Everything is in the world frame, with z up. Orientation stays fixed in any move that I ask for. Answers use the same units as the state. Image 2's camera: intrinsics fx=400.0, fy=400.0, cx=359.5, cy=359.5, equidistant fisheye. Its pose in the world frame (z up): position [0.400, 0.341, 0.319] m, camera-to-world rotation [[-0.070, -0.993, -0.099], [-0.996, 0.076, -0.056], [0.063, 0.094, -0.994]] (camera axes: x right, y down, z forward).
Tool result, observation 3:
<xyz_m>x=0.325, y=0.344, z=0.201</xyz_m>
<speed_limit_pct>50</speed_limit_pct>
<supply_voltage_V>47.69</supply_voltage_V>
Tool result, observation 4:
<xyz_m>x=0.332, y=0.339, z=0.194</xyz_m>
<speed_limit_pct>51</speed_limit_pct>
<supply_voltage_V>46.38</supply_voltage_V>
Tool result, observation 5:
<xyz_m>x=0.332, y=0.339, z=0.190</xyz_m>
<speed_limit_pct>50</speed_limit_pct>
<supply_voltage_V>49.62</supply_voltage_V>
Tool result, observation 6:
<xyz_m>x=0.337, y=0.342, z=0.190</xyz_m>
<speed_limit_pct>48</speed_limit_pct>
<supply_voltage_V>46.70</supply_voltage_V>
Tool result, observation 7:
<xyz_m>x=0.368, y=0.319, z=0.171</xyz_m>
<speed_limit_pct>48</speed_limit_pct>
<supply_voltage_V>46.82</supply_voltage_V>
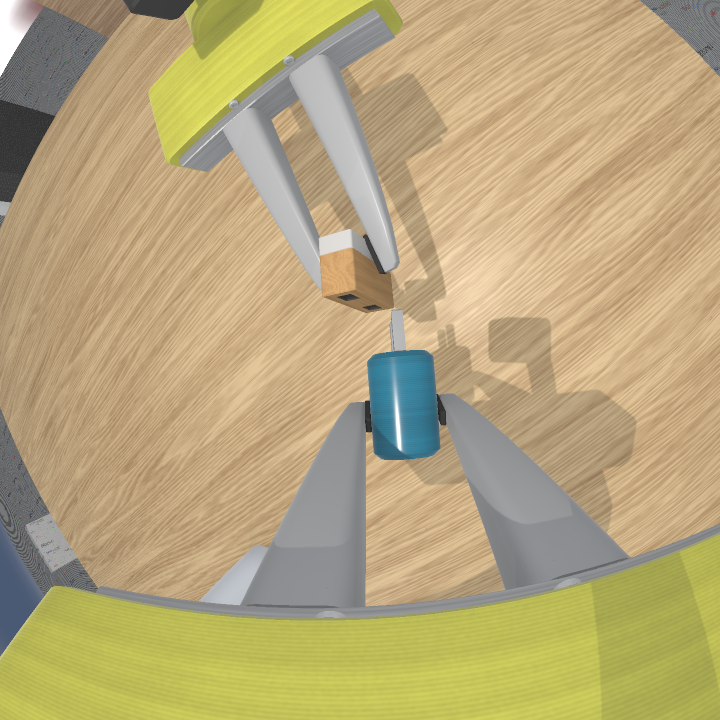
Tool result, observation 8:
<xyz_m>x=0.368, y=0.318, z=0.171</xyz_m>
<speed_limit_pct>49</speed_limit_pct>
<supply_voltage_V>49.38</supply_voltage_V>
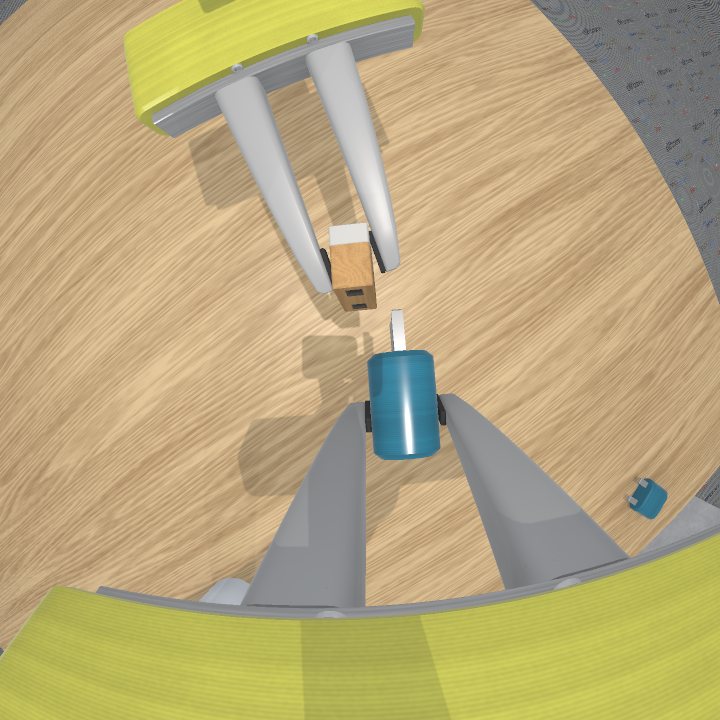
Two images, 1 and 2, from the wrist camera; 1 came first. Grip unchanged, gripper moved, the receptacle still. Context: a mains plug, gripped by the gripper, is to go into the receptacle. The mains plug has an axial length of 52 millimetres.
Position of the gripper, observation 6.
x=0.337, y=0.342, z=0.190

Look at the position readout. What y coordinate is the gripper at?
0.318 m

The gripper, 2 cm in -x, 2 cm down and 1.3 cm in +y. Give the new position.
x=0.348, y=0.331, z=0.151
